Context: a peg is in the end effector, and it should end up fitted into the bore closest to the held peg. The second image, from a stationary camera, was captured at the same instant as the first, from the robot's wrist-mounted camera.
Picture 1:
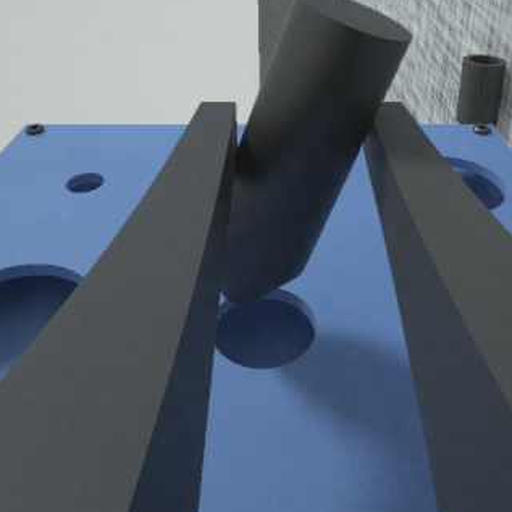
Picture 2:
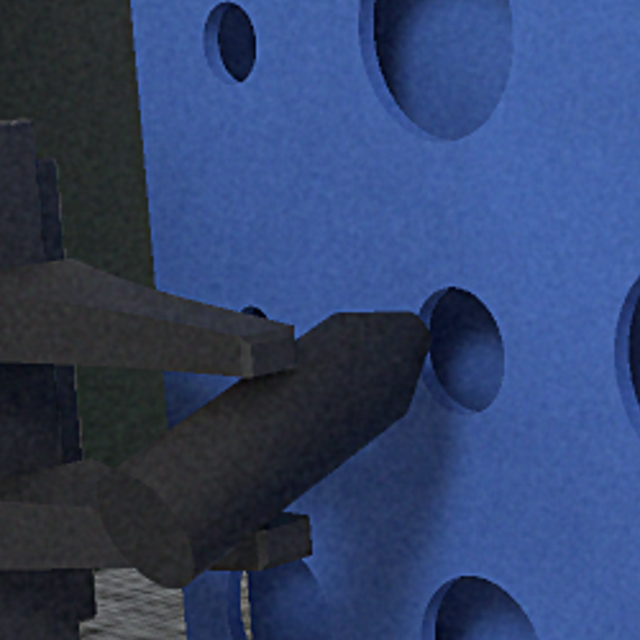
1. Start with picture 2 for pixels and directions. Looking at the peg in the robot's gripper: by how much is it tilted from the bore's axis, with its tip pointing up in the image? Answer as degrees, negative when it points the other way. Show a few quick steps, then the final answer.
Tip at (413, 330)
50 mm back along its center line: (197, 491)
If it were straight, that would be at (170, 384)
The difference has a component of 111.2 px down in the image
At about 6.67 px/mm, that's 111.2 / 6.67 = 16.7 mm
Its rear end leans asin(16.7 / 50) = 20° that way, so its tip points up in the image
Final answer: 20
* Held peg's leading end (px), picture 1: (237, 290)
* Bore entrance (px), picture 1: (263, 324)
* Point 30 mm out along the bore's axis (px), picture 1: (261, 203)
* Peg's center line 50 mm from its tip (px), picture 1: (329, 72)
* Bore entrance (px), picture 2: (458, 351)
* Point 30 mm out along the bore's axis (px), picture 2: (323, 382)
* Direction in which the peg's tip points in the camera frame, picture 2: [0.59, -0.43, 0.68]
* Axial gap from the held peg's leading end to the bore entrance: 9.4 mm
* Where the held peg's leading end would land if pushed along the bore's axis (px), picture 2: (454, 321)
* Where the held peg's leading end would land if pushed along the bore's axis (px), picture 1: (239, 326)
